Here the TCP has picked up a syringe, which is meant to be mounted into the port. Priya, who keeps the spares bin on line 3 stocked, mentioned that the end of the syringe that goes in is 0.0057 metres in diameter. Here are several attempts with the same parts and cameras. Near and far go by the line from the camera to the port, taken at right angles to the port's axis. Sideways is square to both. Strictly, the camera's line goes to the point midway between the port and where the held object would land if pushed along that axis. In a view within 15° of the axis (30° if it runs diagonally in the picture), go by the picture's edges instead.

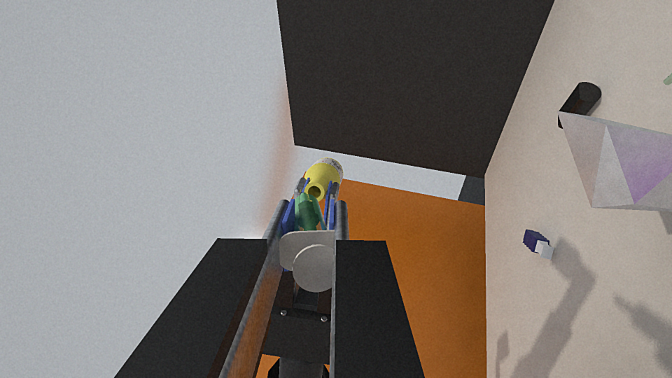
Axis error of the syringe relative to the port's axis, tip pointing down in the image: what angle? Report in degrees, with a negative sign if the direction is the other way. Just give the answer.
-1.3

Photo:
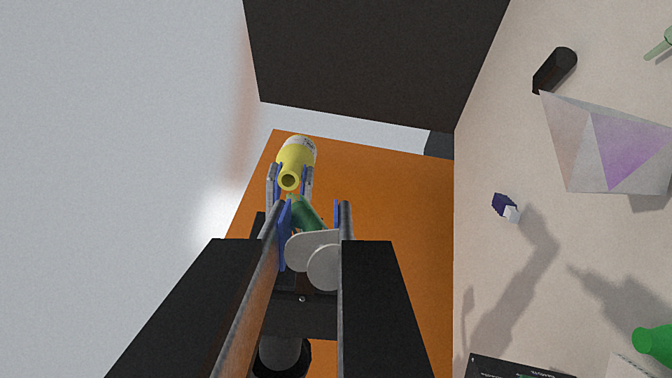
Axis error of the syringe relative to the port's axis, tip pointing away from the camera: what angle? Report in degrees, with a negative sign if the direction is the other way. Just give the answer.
+12.3

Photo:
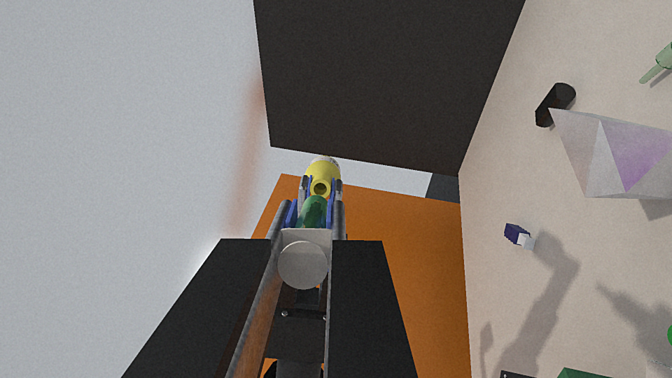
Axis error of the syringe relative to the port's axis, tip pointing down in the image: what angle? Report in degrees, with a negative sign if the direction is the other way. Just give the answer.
0.0

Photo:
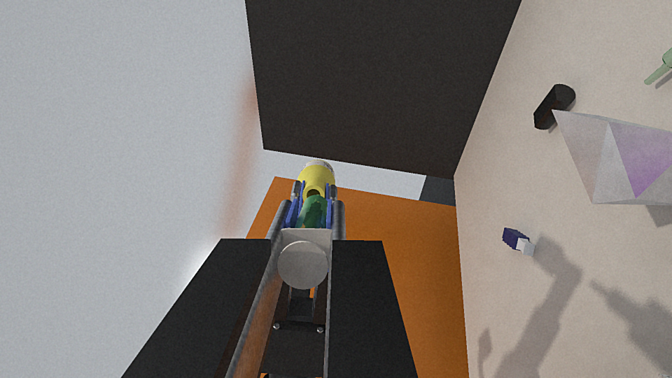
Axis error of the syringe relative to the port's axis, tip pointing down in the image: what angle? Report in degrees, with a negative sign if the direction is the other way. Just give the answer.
-0.3

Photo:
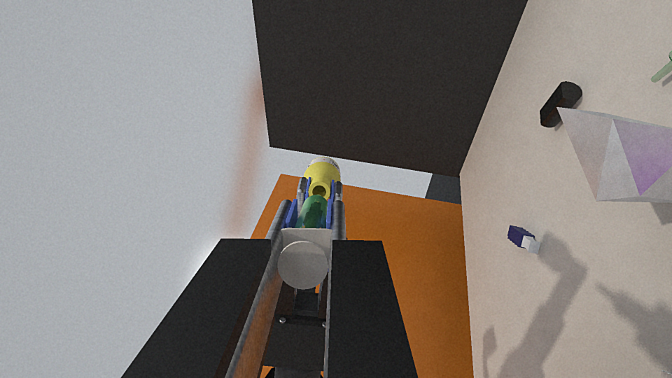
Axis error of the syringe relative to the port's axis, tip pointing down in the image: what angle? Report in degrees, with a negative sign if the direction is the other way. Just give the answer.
0.0

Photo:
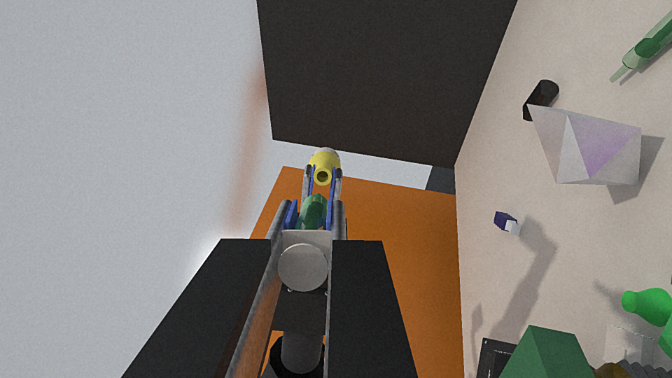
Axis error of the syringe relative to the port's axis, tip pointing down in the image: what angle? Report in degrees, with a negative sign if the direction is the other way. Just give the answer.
0.0

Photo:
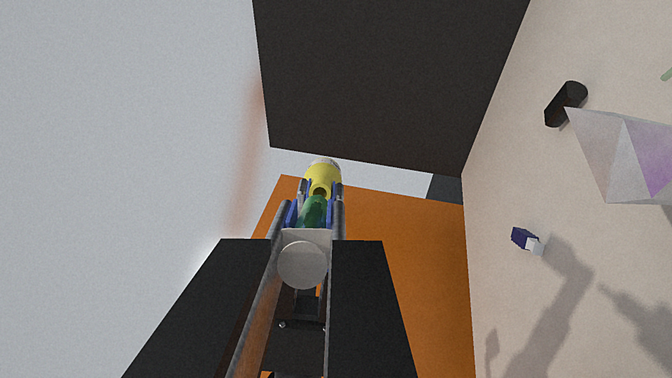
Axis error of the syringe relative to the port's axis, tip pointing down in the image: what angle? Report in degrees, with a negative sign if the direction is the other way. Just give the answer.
0.0

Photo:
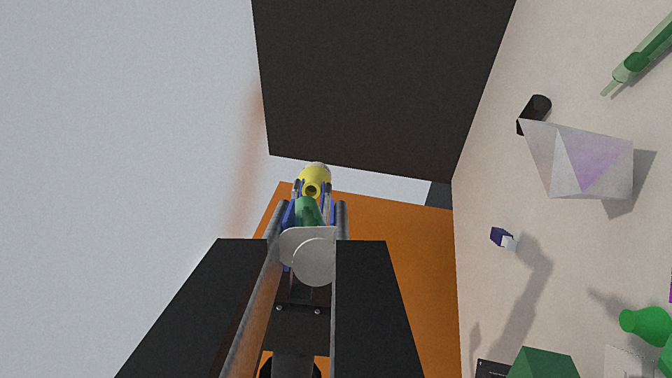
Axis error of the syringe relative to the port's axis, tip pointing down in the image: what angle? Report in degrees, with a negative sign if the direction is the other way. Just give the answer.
-0.5
